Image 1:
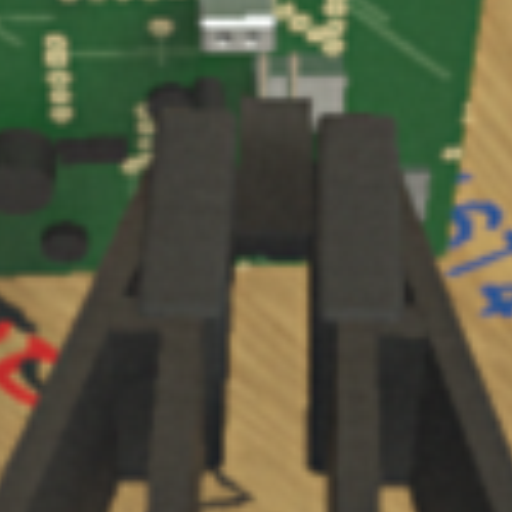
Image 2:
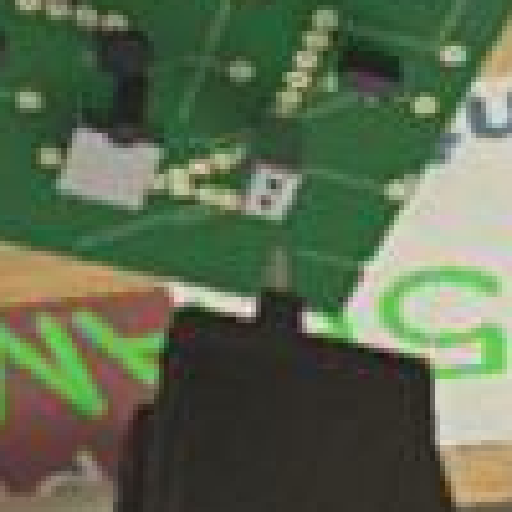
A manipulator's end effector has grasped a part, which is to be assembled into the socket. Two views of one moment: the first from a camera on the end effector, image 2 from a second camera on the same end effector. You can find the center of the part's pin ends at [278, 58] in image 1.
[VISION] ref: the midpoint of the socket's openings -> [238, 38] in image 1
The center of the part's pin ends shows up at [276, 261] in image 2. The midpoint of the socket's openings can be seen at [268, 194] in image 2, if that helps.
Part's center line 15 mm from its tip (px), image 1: [273, 194]
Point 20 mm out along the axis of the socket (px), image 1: [248, 216]
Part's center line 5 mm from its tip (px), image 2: [274, 303]
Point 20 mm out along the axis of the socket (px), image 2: [255, 384]
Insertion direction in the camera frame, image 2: [0.03, -0.69, 0.72]
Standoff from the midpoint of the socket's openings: 4.4 mm
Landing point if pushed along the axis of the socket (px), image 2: [278, 222]
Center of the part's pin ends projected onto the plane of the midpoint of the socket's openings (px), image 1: [275, 22]

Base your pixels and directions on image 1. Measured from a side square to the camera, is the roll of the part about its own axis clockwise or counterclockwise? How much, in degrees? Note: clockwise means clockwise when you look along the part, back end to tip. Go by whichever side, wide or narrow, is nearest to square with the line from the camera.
Unclear from this view: probably between 17° clockwise and 26° counterclockwise. I'd look again from closer, or from another side.

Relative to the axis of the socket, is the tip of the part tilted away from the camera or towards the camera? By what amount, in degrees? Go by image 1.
0°

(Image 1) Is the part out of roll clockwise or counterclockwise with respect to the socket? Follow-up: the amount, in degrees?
Can't tell exactly from this view: somewhere between 23° clockwise and 8° counterclockwise. I'd look again from closer, or from another side.

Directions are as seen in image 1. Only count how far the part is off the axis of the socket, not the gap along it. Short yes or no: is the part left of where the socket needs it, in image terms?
No

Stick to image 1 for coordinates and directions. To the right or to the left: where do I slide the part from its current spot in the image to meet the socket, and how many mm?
To the left, 3.4 mm

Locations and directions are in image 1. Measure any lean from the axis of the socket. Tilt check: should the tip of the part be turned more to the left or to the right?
left

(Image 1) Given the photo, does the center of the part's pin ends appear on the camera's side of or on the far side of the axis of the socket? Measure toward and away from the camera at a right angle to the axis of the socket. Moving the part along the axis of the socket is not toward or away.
Camera's side

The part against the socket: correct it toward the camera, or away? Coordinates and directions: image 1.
away
